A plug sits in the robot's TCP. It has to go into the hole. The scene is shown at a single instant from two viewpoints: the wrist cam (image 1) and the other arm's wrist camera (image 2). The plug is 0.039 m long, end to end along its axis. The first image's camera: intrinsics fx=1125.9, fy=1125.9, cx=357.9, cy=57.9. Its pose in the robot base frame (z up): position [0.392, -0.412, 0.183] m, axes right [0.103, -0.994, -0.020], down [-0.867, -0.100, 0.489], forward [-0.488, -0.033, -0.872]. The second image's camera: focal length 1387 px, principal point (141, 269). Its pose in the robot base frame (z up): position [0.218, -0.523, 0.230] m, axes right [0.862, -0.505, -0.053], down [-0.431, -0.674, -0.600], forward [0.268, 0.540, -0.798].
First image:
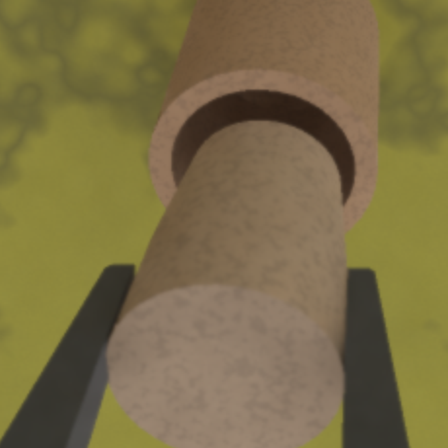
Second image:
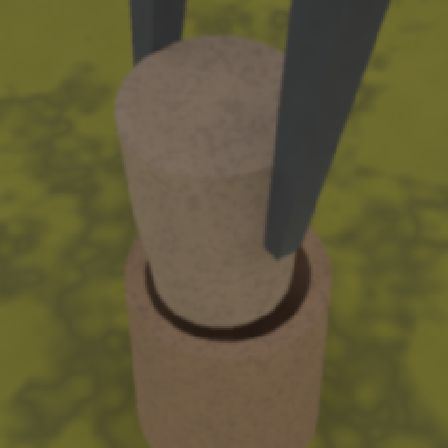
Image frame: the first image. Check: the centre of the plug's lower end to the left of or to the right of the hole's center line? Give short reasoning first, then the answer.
Leading end at (265, 184), hole at (263, 168)
Gap along the axis ≈ 2.1 mm
Pushed straight in, it lands at (266, 176)
Its miss has a component of 4.6 px to the right
Scale that way ≈ 6.58 px/mm
Offset = 4.6 / 6.58 = 0.7 mm
=> right

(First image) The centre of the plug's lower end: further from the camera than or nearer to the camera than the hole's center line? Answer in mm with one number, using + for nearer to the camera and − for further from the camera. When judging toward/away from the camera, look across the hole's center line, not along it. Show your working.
The first image: leading end at (265, 184), hole at (263, 168)
The second image: leading end at (222, 271), hole at (227, 273)
Let g be the gap along the axis, d the offset away from the first image's camera, and s the offset to the right in the first image
s ≈ 0.7 mm
In the first image it looks 2.2 mm out along the axis: 0.58 g + 0.82 d = 2.2
In the second image it looks 0.2 mm out along the axis: 0.6 g - 0.38 d - 0.71 s = 0.2
Solving: g = 2.0 mm, d = 1.3 mm
=> -1.3

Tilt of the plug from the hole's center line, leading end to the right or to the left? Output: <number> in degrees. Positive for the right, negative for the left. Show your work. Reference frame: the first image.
Leading end at (265, 184)
30 mm back along its center line: (236, 322)
If it were straight, that would be at (243, 321)
The difference has a component of 7.3 px to the left
At about 7.84 px/mm, that's 7.3 / 7.84 = 0.9 mm
Its tail end leans asin(0.9 / 30) = 2° that way, so its leading end points to the right
=> +2

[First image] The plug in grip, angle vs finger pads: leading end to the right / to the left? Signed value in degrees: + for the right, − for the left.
+2
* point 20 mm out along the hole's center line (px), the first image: (249, 252)
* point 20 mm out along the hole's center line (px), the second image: (226, 197)
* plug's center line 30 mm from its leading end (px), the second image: (216, 148)
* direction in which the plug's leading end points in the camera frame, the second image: [0.08, 0.62, 0.78]
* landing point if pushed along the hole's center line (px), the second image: (222, 279)

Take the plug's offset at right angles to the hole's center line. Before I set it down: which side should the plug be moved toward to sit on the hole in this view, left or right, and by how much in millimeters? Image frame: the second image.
Right, 0.8 millimeters

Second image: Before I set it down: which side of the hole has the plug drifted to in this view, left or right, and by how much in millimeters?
Left, 0.8 millimeters
